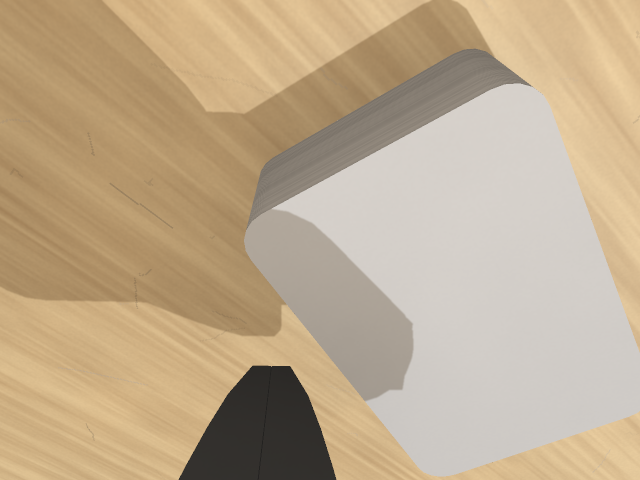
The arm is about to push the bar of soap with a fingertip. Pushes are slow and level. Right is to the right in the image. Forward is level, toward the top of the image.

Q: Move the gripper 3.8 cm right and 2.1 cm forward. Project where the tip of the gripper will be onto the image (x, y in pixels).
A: [430, 318]

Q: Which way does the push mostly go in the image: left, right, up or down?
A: right

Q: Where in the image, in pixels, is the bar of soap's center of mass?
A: [454, 290]

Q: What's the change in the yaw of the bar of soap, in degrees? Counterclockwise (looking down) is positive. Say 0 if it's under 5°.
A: 0

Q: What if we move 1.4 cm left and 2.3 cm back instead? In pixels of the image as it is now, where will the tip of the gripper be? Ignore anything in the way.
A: [224, 440]

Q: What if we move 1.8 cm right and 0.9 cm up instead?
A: [346, 411]

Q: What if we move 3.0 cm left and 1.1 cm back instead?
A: [162, 410]

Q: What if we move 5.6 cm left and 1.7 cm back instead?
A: [67, 424]
